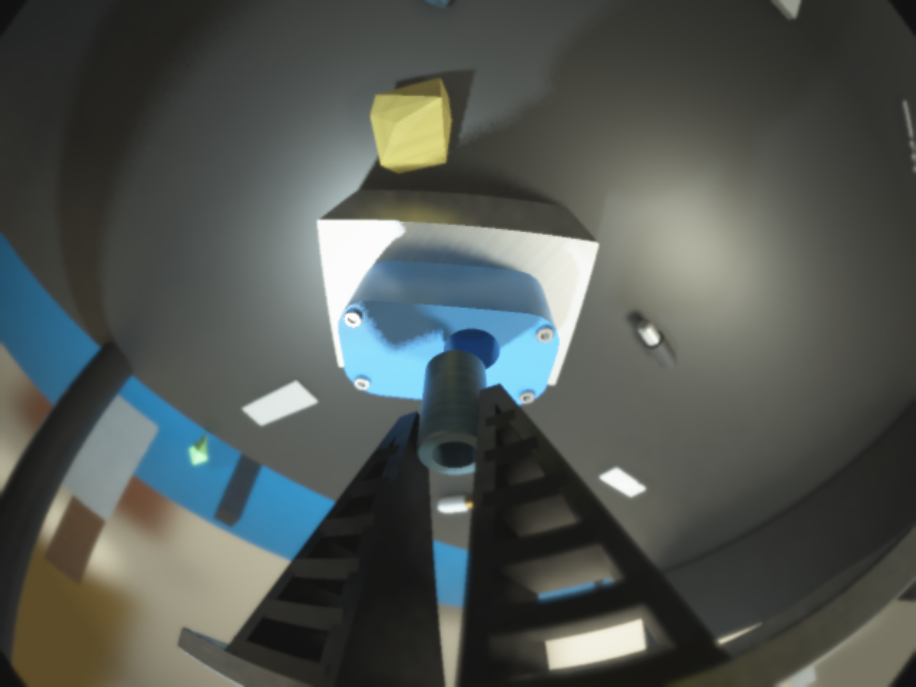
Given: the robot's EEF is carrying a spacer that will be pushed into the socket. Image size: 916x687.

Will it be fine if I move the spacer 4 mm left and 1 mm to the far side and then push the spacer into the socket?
Not yet. That move goes the wrong way. Tilt the spacer's rear end 2 degrees left and 2 degrees to the far side, pivoting on its tip. Move the spacer 4 mm right and 1 mm to the far side. Then push it straight in.
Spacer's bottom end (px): (455, 374)
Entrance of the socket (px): (471, 351)
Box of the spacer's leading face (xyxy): [425, 350, 485, 395]
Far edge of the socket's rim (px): (470, 372)
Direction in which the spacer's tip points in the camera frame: [0.00, -0.59, 0.81]
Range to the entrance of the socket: 9.5 cm
